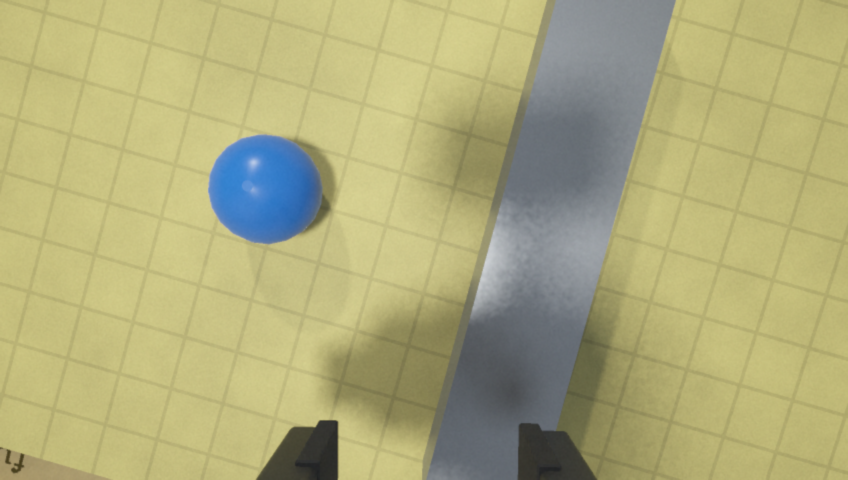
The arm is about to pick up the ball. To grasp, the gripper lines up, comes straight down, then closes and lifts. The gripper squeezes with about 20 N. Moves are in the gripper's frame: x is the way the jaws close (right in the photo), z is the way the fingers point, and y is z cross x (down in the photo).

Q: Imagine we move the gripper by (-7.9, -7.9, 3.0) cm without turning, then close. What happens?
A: A finger hits the ball on the way in.

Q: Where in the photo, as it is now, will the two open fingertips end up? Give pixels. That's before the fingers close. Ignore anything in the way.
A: (131, 186) and (281, 187)

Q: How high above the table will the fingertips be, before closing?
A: 2.2 cm
